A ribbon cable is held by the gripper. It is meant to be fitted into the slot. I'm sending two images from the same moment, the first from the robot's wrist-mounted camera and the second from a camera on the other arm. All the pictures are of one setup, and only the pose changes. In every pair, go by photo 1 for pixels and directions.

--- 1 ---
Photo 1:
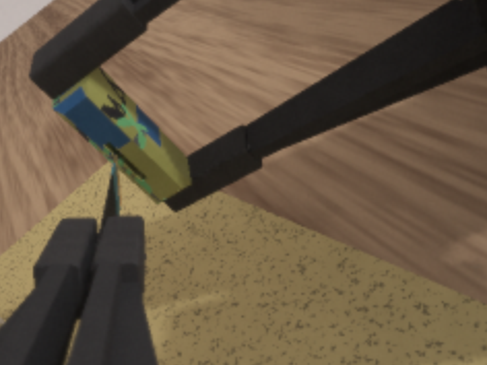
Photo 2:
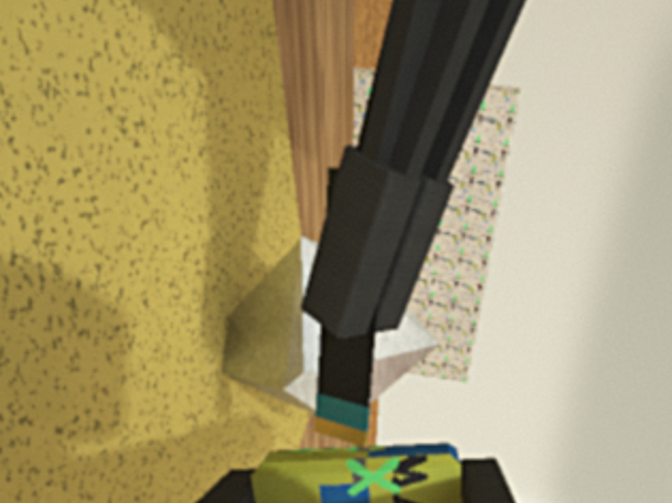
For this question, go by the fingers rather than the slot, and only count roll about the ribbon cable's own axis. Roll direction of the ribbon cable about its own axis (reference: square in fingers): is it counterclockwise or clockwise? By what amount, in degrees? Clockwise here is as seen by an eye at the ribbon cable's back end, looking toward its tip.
Clockwise, 0.2°

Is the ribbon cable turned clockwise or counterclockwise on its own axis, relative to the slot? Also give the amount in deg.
Clockwise, 34.9°

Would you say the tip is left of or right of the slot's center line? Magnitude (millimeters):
Left, 2.7 mm

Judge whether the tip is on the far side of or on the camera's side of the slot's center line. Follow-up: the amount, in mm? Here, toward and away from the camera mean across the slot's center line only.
Far side, 5.3 mm

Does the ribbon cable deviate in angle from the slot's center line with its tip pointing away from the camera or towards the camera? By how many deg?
Away, 6.0°

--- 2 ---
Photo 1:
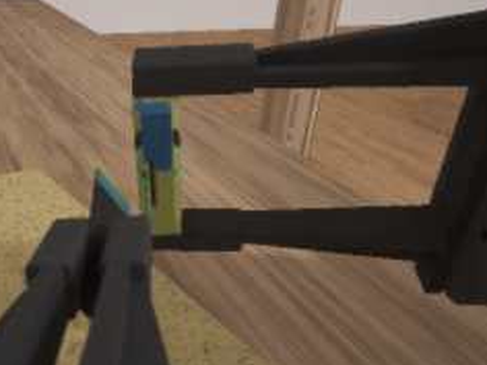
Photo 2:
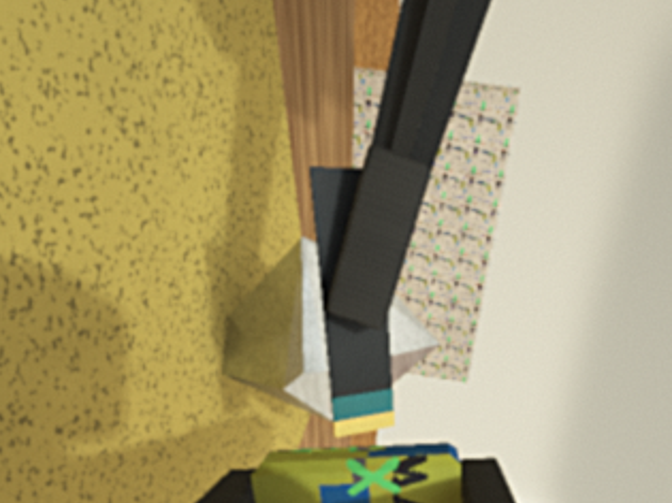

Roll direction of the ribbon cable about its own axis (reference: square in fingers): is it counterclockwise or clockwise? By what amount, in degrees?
Counterclockwise, 30.1°

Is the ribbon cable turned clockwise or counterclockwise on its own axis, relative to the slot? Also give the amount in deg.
Counterclockwise, 30.1°

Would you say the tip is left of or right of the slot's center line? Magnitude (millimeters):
Left, 11.9 mm

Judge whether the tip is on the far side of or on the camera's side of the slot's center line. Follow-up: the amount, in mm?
Camera's side, 2.2 mm

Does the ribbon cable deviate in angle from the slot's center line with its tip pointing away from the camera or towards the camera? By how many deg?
Away, 0.7°

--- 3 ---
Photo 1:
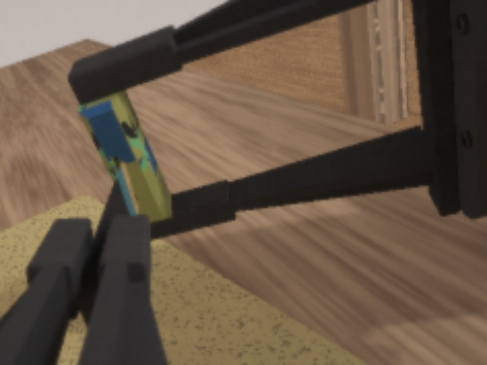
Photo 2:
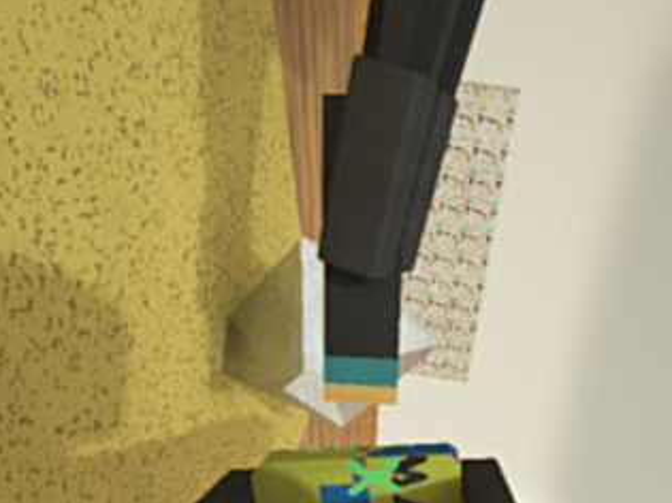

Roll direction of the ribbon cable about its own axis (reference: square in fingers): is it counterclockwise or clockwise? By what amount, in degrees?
Counterclockwise, 11.8°

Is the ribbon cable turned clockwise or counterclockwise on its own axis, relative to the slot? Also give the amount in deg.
Clockwise, 5.9°

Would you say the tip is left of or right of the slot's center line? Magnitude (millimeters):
Right, 2.0 mm

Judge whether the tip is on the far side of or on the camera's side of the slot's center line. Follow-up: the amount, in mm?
Camera's side, 6.0 mm

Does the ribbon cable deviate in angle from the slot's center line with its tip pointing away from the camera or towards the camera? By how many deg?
Away, 2.3°
